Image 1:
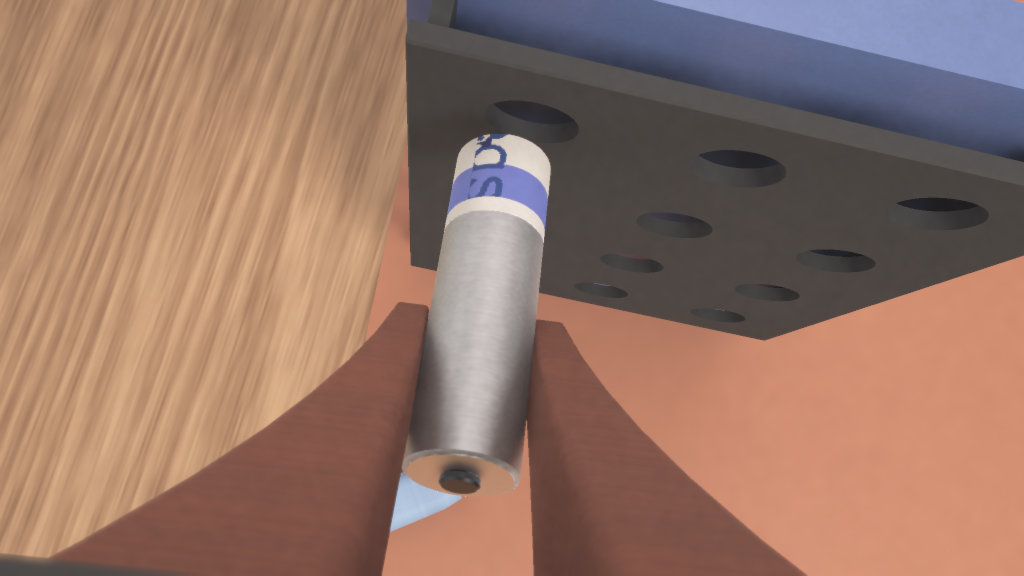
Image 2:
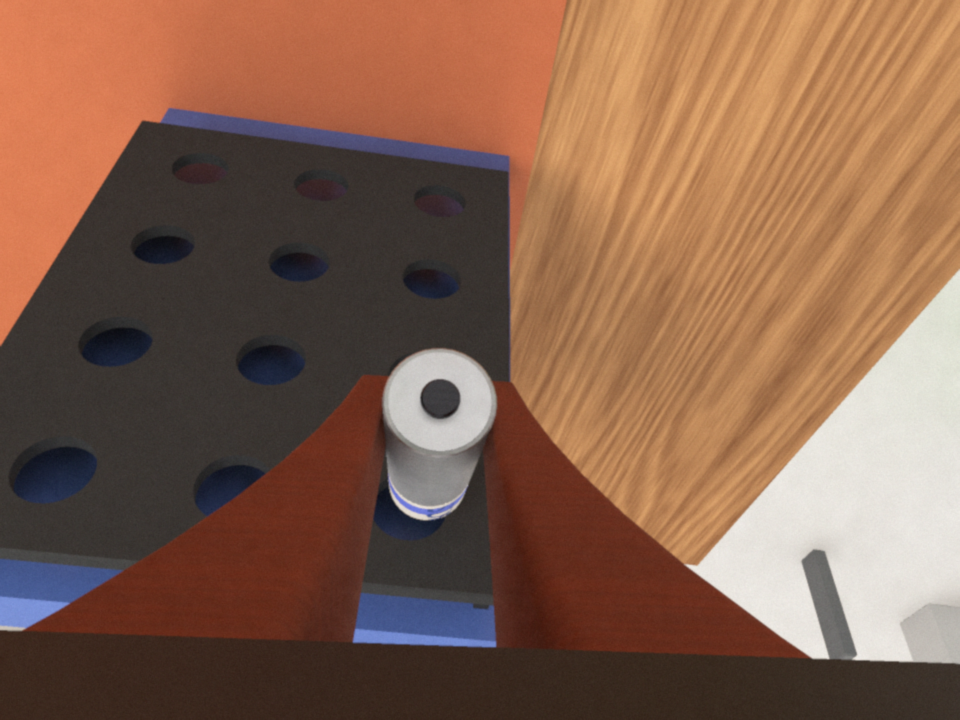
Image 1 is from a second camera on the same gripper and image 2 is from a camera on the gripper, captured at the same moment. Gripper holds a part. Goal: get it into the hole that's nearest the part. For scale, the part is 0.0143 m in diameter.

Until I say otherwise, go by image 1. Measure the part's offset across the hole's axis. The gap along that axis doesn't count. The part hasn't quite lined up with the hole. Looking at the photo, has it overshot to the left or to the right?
It has overshot to the left.
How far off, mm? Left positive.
2.9 mm
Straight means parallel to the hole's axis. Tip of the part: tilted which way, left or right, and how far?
3° to the left
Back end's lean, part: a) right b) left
a
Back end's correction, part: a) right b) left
b
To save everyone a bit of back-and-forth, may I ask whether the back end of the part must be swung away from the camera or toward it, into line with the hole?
Away
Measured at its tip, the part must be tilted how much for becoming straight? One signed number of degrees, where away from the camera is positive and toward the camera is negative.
-22°
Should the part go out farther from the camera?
No
